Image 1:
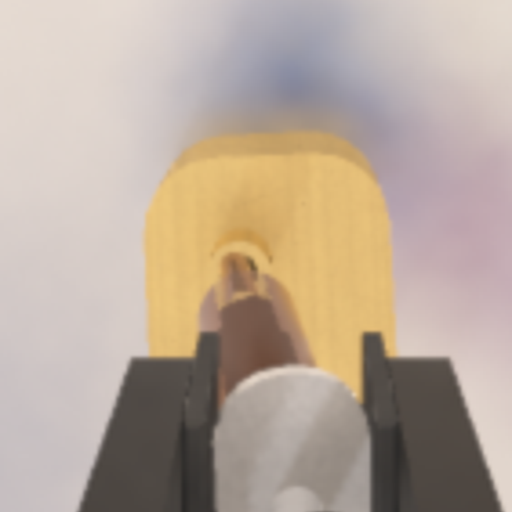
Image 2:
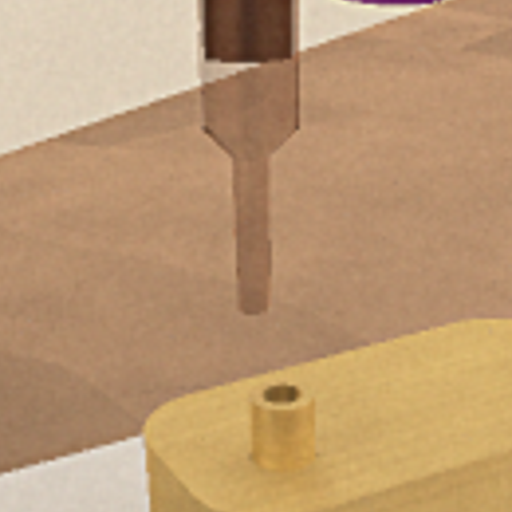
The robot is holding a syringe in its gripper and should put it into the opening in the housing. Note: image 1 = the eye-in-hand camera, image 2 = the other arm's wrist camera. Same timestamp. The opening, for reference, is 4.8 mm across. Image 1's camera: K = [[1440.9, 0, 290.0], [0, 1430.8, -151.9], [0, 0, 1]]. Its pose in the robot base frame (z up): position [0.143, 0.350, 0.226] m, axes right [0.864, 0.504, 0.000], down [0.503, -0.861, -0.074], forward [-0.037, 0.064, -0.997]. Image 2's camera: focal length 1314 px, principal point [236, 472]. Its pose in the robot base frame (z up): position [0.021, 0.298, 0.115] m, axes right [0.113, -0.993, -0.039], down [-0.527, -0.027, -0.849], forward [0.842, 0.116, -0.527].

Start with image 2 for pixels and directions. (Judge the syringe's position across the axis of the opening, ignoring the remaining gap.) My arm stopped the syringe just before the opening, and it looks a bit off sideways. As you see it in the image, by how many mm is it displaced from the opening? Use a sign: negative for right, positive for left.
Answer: +3.0 mm
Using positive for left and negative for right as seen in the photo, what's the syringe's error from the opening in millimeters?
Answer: +3.0 mm
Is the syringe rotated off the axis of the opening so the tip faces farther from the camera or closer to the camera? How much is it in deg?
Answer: Closer, 7 degrees
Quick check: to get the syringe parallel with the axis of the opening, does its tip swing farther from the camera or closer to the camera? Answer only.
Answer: Farther
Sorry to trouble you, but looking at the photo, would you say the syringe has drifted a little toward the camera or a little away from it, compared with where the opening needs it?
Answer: toward
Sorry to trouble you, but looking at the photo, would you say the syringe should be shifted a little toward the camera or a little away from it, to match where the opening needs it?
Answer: away
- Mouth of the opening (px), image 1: [239, 273]
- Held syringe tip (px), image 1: [234, 266]
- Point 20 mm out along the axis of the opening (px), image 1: [232, 311]
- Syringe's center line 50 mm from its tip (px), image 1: [275, 431]
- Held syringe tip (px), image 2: [253, 310]
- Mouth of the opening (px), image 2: [281, 394]
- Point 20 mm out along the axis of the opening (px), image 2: [278, 235]
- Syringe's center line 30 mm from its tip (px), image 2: [248, 33]
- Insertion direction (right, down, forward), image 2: [0.04, 0.85, 0.53]
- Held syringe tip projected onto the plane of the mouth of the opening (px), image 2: [256, 401]
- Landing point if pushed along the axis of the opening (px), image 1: [237, 246]
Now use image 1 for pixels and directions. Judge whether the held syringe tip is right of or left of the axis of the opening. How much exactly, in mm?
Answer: Left, 0.2 mm
